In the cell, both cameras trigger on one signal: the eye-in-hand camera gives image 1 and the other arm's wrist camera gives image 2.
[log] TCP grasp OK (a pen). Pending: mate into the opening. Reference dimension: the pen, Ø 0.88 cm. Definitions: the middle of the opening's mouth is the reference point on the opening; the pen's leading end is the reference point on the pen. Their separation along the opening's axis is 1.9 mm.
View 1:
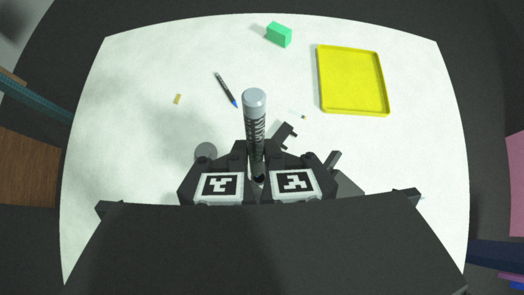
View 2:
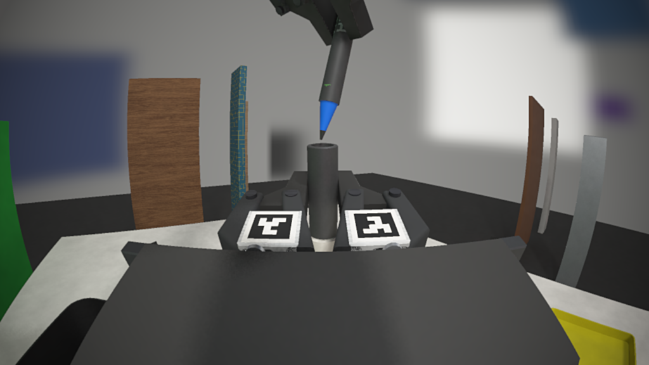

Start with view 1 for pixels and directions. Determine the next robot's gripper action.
Tilt the pen's tail end 16 degrees toward the bottom of the picture, pivoting on its leading end. Move the pen 2 mm to the right. Then guide it straight in.
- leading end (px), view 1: [256, 176]
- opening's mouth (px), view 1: [258, 177]
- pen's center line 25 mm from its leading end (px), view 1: [256, 166]
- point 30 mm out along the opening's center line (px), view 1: [259, 177]
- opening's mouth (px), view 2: [322, 145]
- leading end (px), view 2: [320, 139]
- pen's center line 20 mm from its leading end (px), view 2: [330, 93]
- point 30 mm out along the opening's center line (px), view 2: [321, 71]
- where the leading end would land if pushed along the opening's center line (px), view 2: [321, 144]
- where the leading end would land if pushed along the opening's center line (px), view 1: [256, 176]
